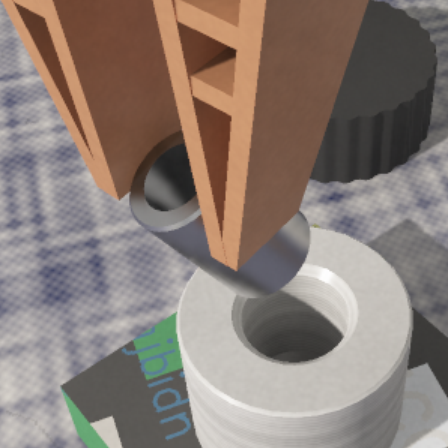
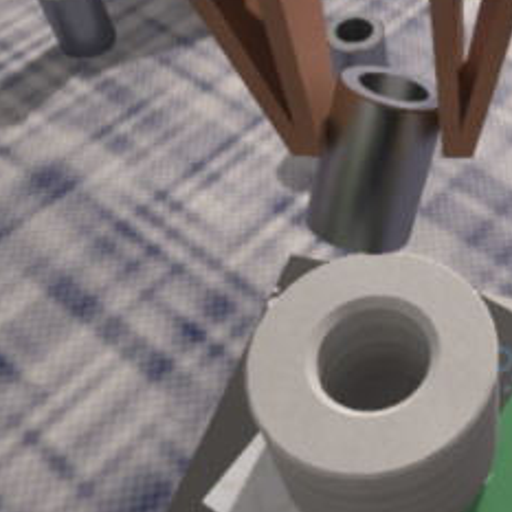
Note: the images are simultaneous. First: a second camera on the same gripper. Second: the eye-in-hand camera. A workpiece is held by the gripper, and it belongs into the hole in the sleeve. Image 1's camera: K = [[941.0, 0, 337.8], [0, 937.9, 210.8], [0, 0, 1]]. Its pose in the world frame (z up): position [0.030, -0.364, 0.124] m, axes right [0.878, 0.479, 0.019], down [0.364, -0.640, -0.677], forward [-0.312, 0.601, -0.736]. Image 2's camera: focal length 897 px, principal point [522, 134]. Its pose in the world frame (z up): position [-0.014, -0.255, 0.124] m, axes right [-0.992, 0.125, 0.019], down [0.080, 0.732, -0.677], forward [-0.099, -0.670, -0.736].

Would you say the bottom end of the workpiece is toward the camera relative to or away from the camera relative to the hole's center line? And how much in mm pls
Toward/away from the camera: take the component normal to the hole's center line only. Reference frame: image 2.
away, 5 mm
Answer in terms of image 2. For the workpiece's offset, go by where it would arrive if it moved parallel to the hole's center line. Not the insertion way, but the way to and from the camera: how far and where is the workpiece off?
5 mm too far from the camera
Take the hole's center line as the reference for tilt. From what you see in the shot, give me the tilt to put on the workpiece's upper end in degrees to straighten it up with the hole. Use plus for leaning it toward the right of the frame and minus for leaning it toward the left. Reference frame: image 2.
-22°
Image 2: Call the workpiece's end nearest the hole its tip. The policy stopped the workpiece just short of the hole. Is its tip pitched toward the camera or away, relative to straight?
Its tip is pitched toward the camera.
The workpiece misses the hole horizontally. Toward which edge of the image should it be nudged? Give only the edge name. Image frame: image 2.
left
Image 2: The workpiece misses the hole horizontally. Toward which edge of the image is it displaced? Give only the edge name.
right
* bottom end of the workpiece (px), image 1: [264, 249]
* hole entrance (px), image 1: [295, 311]
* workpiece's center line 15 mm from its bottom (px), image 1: [179, 179]
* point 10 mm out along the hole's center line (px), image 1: [293, 258]
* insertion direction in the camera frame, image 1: [-0.02, 0.68, 0.74]
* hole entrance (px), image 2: [372, 353]
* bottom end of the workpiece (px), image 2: [358, 225]
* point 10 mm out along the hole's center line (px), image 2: [362, 305]
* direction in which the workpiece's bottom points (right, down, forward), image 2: [-0.29, 0.89, 0.34]
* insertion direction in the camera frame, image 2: [-0.02, 0.68, 0.74]
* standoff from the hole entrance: 17 mm
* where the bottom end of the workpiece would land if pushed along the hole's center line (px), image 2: [374, 312]
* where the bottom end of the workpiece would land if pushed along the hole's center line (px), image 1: [270, 342]
